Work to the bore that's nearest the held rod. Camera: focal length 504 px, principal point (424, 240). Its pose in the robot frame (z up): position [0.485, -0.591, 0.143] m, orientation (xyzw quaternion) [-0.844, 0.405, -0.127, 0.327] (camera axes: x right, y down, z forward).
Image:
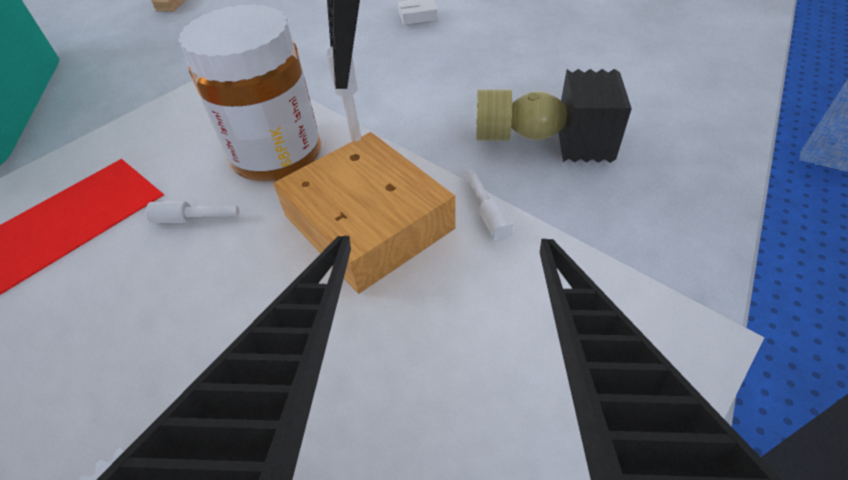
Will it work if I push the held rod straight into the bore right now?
No. Move the held rod 2.4 mm left and 0.7 mm to the near side. Then guide it straight in.

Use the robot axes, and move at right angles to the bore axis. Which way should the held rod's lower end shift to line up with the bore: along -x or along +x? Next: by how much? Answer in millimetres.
-x, 2.3 mm

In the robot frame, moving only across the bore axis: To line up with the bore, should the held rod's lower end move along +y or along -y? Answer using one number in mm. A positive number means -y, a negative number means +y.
-0.9

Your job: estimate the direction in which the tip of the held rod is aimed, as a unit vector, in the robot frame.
[0.00, -0.02, -1.00]
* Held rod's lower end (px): (356, 138)
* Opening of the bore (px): (354, 157)
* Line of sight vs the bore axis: 51 degrees
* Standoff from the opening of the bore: 10.1 mm
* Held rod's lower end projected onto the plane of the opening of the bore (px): (359, 155)
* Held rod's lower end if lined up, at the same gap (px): (351, 140)
